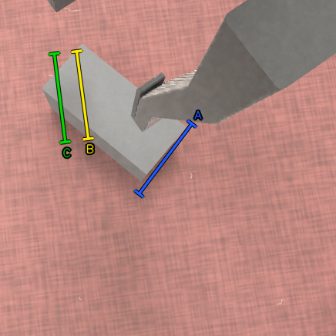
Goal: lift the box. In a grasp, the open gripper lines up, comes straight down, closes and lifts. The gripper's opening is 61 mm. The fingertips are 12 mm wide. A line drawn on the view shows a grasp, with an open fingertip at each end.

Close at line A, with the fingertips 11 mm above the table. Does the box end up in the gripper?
Yes
